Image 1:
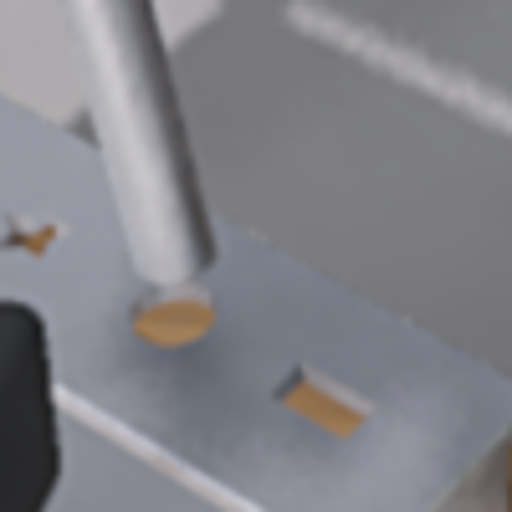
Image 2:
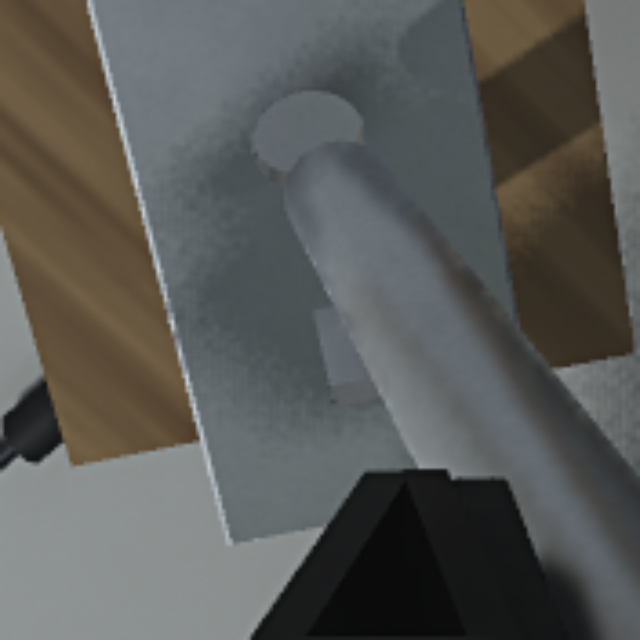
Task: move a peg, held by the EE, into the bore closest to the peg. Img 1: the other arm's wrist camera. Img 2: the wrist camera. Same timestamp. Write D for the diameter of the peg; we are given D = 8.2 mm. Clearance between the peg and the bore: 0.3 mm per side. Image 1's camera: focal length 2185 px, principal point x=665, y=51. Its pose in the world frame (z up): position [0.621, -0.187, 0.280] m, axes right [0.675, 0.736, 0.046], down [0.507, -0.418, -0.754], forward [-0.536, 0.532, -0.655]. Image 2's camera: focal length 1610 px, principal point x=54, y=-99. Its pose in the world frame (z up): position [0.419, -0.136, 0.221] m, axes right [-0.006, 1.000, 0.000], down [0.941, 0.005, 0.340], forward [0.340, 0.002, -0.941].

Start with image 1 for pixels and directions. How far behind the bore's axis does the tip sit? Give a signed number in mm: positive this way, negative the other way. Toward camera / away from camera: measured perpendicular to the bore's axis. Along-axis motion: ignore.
0
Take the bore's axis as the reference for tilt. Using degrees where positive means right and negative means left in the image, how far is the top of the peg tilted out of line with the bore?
-5.7°
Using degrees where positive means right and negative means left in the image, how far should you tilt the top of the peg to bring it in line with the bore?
5.7°
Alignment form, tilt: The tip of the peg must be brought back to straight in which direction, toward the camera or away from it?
The tip must be brought back 12.6° away from the camera.
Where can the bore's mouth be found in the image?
x=173, y=312
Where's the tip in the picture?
x=178, y=262
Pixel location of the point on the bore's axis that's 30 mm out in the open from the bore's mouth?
x=140, y=97
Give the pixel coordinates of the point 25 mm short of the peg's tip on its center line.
x=120, y=50
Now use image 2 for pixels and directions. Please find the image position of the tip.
x=338, y=193
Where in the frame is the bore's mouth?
x=309, y=142
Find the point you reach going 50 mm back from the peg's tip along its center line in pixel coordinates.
x=555, y=525
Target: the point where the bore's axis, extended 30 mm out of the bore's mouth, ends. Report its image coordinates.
x=383, y=379
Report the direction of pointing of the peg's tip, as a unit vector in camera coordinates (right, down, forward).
[-0.01, -0.11, 0.99]
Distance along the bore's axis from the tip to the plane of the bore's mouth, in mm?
7 mm
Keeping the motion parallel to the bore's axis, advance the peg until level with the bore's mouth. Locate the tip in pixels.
x=323, y=147
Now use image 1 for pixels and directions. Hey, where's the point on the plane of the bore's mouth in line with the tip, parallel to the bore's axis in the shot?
x=185, y=309
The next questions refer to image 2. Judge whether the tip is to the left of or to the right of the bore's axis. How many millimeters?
right, 1 mm
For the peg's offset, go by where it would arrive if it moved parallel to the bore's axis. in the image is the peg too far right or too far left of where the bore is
too far right
